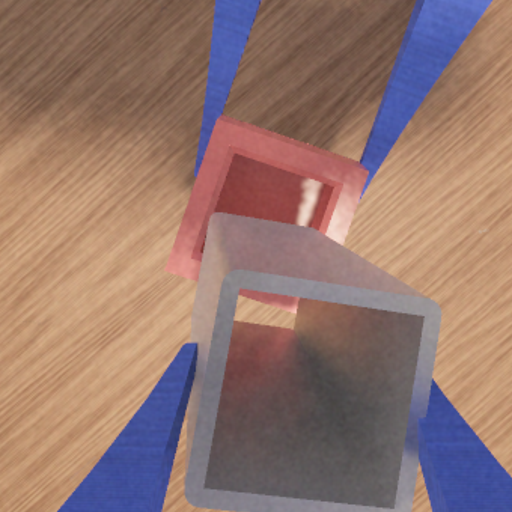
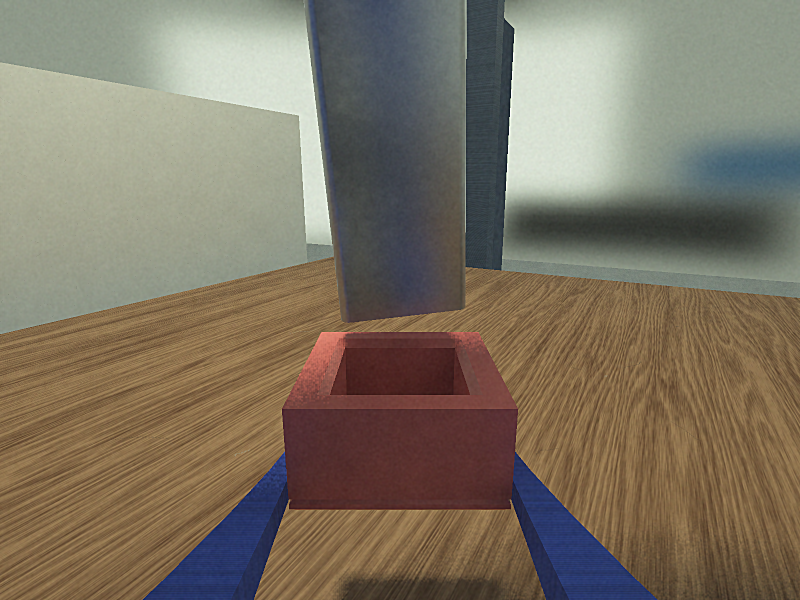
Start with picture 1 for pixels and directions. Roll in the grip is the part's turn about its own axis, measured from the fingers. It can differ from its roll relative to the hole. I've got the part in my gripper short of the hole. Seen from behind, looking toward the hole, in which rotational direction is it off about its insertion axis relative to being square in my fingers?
Clockwise

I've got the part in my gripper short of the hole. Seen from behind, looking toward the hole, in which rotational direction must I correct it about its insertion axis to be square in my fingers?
Counter-clockwise

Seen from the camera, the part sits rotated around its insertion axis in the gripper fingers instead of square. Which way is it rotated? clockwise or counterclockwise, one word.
clockwise

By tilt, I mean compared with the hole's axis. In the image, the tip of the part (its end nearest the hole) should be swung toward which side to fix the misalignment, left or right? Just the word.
right

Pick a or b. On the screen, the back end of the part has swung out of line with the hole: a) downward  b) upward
b

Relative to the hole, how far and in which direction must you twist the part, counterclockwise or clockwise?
Twist it 9° clockwise.

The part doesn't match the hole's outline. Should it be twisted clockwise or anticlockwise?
clockwise

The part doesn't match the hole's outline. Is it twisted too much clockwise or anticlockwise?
anticlockwise

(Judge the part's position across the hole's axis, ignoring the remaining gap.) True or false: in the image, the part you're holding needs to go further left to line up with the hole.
False

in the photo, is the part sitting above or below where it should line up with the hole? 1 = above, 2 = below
2

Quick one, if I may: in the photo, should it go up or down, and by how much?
Up, 11.6 mm

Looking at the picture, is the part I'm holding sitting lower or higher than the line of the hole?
lower
